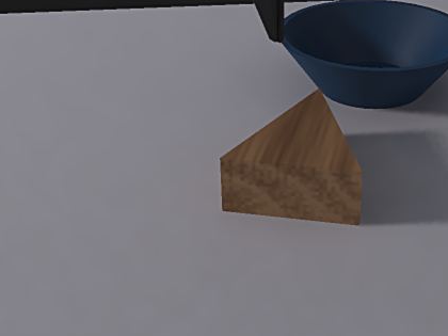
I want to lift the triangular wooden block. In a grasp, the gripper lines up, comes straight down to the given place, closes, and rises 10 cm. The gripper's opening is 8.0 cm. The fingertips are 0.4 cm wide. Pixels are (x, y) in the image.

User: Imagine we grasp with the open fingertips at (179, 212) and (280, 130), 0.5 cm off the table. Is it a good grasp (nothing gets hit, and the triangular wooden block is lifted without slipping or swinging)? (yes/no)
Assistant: no
